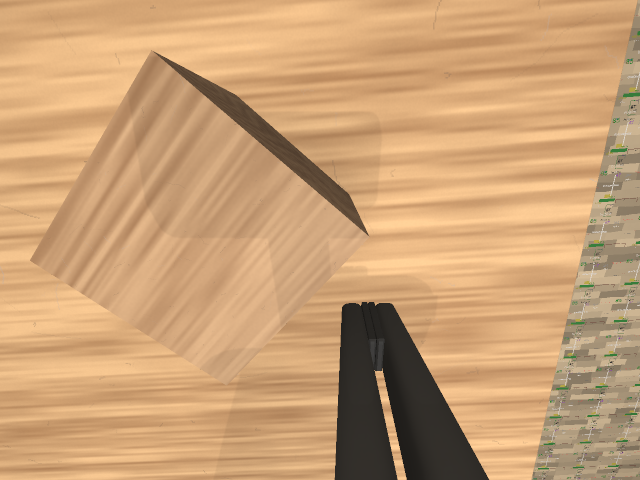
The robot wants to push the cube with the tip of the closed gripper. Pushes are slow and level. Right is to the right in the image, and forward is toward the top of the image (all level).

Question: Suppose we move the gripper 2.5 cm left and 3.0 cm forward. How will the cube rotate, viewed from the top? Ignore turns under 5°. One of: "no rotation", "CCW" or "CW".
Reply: CCW

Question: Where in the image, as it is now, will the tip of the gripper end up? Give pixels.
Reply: (293, 233)
